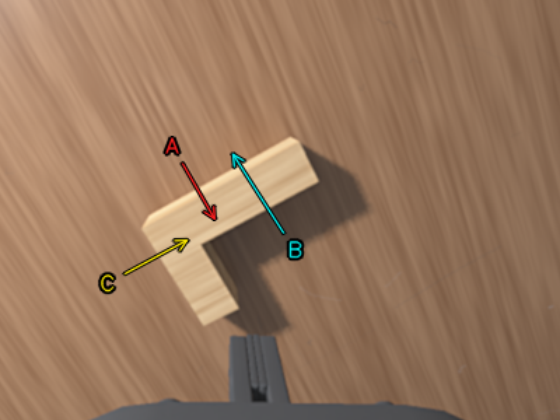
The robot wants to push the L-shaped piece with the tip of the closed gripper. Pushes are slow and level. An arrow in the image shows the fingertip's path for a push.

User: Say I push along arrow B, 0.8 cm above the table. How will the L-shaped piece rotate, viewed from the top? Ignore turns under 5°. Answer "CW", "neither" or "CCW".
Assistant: CCW
